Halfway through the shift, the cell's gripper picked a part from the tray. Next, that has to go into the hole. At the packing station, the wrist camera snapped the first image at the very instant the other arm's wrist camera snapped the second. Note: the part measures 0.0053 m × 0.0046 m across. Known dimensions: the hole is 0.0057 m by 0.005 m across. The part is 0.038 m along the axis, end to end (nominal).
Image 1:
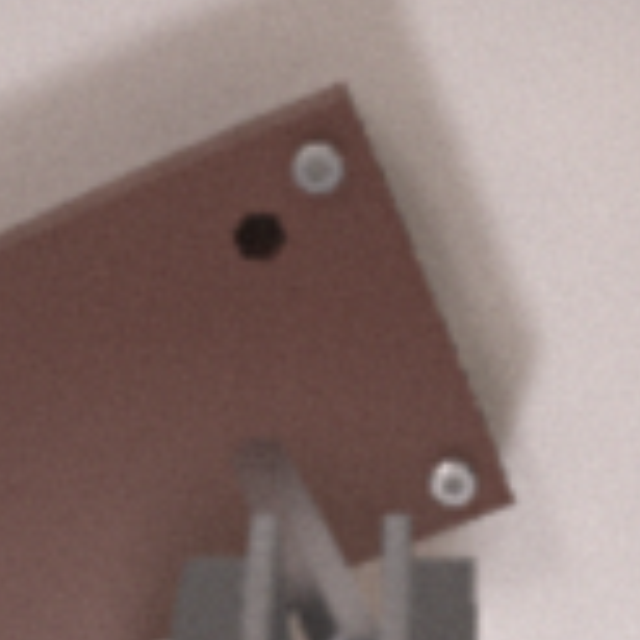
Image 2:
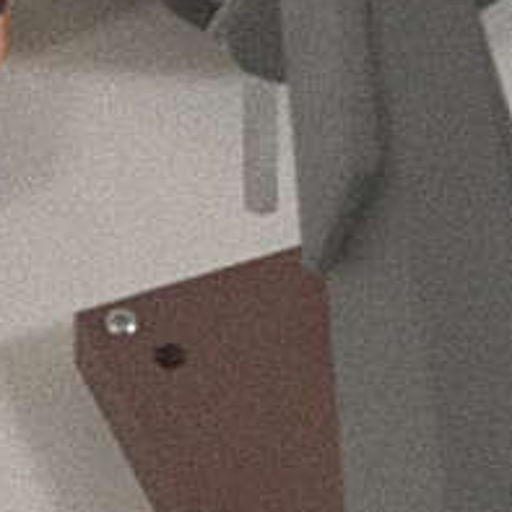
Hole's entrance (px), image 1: (259, 237)
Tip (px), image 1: (259, 461)
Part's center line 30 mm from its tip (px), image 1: (332, 615)
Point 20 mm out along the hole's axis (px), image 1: (256, 293)
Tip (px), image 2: (261, 206)
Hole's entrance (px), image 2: (169, 356)
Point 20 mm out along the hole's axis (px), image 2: (172, 255)
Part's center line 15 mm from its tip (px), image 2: (260, 112)
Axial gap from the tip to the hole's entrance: 29 mm
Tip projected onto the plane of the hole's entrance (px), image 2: (251, 356)
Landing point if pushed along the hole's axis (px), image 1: (263, 352)

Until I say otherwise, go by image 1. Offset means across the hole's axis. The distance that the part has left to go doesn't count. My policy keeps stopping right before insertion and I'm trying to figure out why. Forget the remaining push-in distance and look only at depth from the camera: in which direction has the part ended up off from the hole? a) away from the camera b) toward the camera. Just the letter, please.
a

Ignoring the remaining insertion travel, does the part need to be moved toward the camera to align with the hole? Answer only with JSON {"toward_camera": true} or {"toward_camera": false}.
{"toward_camera": true}

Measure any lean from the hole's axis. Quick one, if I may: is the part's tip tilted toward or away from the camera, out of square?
Away

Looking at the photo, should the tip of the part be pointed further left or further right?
It should be pointed further right.

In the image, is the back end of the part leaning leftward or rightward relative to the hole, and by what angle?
Rightward, 10°
